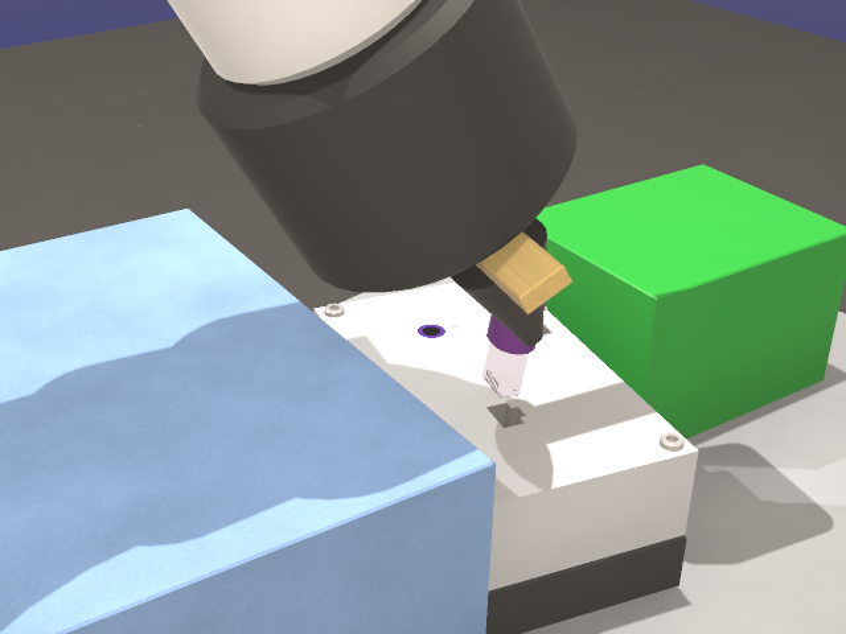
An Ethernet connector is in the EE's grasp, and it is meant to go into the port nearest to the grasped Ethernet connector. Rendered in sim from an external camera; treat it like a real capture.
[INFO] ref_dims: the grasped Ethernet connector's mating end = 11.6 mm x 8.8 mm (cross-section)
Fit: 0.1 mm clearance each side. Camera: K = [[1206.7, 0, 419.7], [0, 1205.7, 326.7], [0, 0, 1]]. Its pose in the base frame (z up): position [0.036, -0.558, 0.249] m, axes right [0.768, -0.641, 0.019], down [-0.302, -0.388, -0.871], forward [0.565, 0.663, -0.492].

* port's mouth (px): (505, 415)
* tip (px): (500, 387)
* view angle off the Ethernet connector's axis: 62 deg
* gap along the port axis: 7.1 mm
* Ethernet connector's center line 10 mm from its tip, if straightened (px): (501, 358)
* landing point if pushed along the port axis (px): (498, 407)

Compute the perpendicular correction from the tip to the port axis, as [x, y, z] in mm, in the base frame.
[-1.5, -4.3, 0.0]

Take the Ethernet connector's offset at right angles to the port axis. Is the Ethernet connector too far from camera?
Yes

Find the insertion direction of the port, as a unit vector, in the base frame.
[0.00, 0.00, -1.00]

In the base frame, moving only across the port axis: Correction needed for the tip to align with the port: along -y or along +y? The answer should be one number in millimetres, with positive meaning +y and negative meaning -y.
-4.3

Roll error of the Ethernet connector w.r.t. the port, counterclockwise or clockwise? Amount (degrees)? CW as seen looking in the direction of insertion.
0 deg

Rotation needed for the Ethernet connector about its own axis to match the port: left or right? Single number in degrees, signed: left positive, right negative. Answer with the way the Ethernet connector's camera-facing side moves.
0

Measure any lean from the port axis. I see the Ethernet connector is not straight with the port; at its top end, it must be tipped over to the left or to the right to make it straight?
It must be tipped to the left.

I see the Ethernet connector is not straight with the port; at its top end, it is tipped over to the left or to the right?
It is tipped to the right.

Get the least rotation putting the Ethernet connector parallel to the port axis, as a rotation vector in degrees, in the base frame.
[-3, -9, 0]
